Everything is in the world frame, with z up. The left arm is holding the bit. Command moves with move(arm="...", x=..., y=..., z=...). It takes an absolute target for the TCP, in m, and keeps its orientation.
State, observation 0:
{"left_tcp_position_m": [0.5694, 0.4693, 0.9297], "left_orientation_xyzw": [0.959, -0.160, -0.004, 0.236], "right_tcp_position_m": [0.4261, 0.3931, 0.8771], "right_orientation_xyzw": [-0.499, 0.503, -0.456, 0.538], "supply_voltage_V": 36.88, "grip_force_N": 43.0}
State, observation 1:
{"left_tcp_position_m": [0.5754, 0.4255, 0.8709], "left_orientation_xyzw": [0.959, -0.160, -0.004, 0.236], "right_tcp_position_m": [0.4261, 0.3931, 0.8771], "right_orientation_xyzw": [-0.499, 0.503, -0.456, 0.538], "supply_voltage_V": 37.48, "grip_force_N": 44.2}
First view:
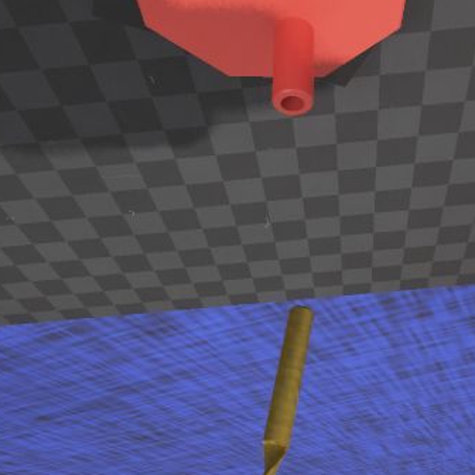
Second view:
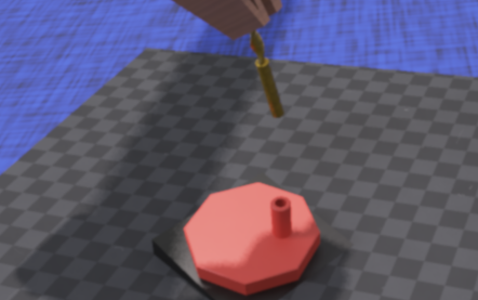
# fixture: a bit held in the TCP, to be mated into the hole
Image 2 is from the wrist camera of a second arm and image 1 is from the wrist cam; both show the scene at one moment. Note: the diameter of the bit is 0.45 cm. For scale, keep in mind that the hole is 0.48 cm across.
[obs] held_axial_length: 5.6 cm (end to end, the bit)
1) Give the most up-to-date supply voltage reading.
37.48 V
